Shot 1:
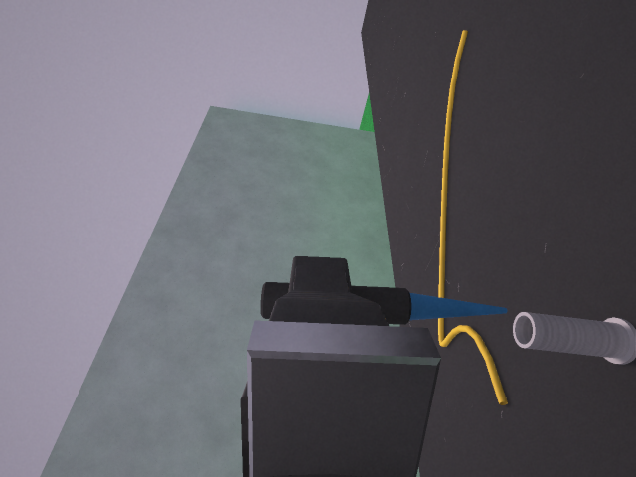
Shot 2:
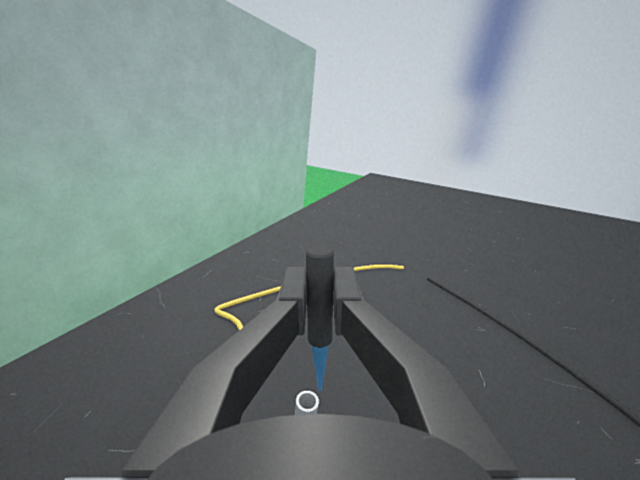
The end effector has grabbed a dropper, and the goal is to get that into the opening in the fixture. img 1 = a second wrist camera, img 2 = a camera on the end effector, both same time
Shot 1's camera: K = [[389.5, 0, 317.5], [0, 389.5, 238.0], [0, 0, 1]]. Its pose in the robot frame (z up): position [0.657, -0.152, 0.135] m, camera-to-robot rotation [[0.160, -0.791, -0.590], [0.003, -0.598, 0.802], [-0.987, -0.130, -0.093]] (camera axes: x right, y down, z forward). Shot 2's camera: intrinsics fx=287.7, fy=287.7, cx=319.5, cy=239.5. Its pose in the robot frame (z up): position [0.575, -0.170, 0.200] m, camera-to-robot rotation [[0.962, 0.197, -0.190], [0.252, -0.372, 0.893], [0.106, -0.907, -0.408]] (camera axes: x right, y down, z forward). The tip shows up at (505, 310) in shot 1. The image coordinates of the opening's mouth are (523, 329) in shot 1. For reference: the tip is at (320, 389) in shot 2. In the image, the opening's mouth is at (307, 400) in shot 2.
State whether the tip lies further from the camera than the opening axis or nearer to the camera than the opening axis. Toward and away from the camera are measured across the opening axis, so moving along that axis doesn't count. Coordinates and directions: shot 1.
nearer
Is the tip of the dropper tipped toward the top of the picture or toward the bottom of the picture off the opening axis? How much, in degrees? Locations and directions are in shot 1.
4.2 degrees up
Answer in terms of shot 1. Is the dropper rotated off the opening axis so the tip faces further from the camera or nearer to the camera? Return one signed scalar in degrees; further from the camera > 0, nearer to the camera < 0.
-4.9
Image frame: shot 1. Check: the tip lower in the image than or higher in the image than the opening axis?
higher
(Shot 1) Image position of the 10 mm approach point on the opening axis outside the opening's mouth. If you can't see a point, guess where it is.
(498, 326)
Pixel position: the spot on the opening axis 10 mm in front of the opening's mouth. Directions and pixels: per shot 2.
(308, 389)
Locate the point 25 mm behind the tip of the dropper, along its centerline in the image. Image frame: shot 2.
(320, 357)
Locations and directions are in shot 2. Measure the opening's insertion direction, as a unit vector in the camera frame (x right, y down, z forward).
[-0.11, 0.91, 0.41]
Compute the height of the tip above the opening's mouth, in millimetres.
9
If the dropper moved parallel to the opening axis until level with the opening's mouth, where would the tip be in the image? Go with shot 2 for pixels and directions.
(318, 399)
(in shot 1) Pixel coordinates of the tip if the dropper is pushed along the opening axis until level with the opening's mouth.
(528, 313)
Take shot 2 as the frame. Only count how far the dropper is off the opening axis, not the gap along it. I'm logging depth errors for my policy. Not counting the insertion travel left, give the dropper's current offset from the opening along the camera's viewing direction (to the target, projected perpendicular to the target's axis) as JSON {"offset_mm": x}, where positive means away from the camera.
{"offset_mm": 2}
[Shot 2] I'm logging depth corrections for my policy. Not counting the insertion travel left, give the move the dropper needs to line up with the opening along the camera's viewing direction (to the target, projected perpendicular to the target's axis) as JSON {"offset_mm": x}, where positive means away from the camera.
{"offset_mm": -2}
